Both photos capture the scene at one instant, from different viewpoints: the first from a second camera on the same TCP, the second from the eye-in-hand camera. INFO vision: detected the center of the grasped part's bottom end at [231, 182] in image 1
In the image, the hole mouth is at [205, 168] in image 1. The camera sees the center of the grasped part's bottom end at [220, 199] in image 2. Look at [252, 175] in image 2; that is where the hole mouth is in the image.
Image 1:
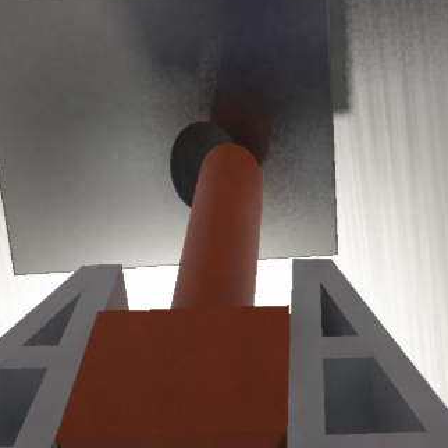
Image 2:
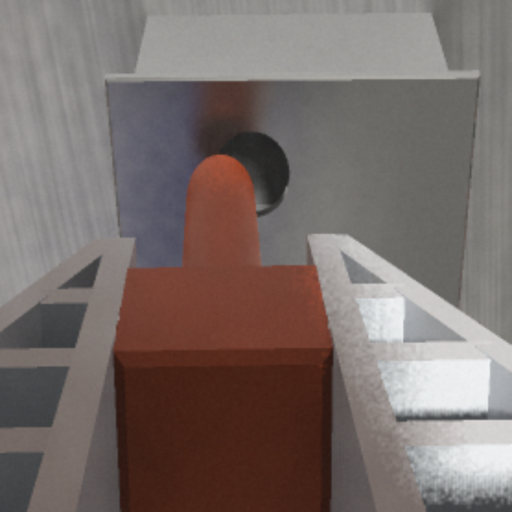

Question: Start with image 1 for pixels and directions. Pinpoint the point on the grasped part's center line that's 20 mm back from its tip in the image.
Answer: [220, 259]
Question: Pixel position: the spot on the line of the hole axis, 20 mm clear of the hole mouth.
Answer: [195, 208]
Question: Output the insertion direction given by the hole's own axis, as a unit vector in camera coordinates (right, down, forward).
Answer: [-0.09, -0.29, 0.95]
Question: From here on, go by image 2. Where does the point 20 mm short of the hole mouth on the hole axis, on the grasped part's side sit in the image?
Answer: [250, 261]
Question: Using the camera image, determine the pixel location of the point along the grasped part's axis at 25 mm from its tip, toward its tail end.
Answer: [221, 278]
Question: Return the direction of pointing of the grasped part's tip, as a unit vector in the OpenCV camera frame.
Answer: [-0.01, -0.27, 0.96]
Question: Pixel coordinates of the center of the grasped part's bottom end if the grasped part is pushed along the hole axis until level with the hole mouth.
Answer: [222, 172]
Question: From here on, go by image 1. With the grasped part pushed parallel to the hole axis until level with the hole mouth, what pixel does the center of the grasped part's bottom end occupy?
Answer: [233, 170]
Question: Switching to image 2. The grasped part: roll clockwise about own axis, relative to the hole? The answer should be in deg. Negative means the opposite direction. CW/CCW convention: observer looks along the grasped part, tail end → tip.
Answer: 1
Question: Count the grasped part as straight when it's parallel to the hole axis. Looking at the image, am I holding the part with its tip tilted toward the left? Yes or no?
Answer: Yes
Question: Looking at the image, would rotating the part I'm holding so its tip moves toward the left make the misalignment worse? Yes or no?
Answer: Yes
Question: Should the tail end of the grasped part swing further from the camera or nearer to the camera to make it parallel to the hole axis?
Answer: further
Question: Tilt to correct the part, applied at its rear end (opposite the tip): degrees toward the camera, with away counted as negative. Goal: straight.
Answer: -13°
